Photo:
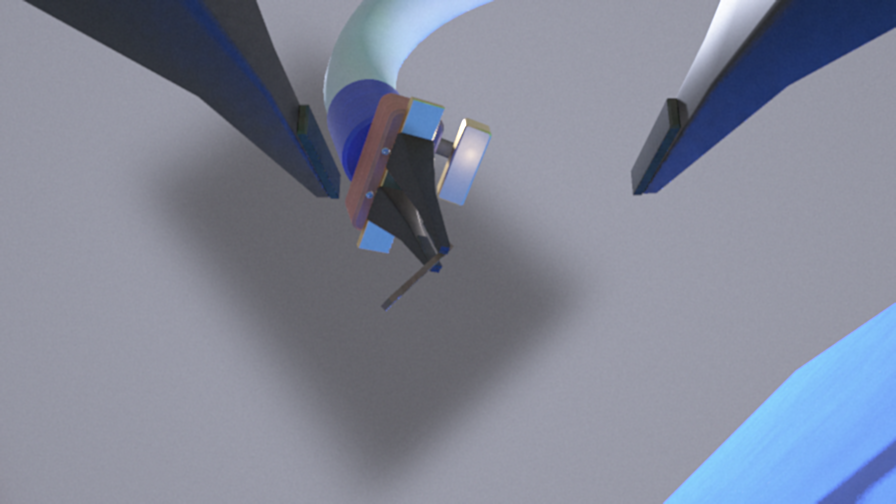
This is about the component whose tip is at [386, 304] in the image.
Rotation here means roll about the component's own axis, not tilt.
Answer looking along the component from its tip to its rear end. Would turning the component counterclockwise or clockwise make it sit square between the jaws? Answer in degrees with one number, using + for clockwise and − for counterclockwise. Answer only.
-17.8
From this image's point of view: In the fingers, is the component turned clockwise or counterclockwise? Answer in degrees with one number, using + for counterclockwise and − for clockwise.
-17.8
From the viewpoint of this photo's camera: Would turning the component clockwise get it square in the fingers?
No
